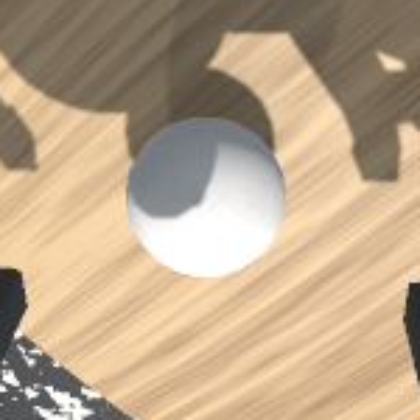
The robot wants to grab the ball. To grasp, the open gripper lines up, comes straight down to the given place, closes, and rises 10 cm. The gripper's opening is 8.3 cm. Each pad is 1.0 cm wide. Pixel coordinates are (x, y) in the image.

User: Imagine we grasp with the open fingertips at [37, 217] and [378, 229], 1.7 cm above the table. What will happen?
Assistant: It's held firmly, and lifts cleanly.
